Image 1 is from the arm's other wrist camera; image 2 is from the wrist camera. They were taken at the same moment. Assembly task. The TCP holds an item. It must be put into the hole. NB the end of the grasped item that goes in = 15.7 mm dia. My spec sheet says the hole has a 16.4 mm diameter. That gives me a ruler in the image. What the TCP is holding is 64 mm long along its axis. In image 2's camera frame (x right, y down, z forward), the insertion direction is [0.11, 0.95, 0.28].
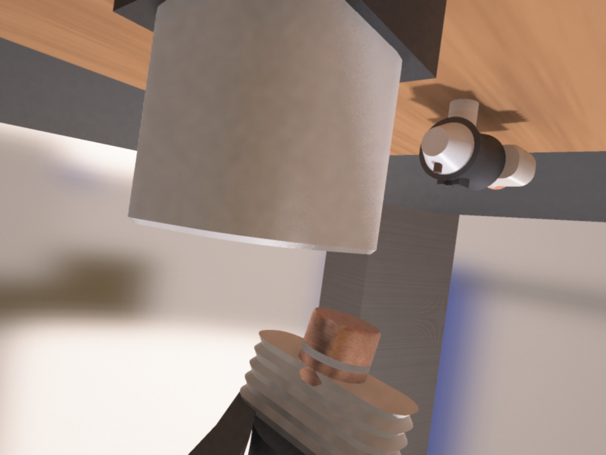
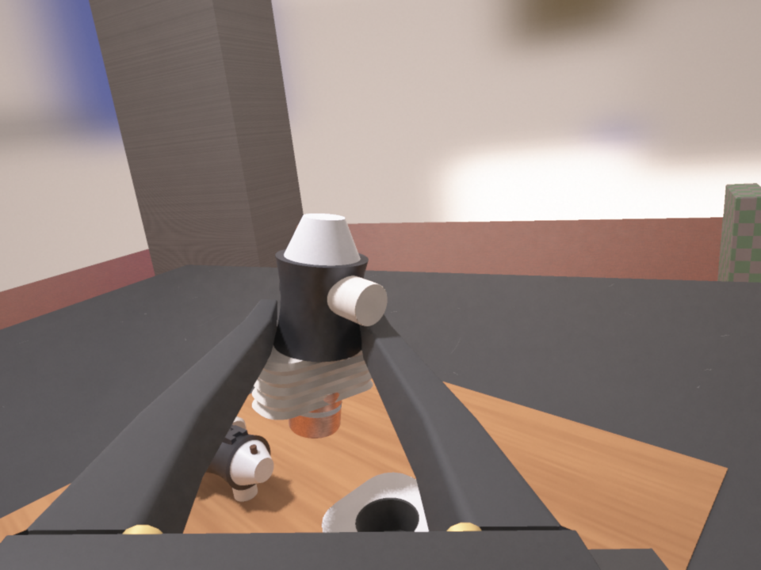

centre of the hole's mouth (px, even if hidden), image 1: (266, 239)
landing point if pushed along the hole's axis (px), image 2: (321, 469)
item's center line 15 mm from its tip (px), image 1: (325, 384)
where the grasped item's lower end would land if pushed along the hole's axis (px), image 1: (357, 248)
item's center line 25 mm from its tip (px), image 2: (318, 348)
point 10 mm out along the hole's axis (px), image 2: (383, 488)
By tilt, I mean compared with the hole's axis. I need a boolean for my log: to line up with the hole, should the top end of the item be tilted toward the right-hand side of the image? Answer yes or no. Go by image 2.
no
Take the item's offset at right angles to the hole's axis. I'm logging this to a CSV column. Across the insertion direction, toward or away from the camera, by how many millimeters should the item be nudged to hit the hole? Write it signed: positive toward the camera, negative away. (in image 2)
27
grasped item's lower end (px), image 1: (347, 319)
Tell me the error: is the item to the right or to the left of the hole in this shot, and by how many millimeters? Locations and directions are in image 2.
To the left, 16 millimeters
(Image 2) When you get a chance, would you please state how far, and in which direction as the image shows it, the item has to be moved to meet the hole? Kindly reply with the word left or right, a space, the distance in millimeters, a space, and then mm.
right 16 mm
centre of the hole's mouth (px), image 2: (387, 519)
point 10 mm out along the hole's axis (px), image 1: (257, 303)
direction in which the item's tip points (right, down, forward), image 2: [-0.08, 0.96, 0.26]
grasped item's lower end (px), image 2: (314, 424)
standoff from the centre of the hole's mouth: 16 mm
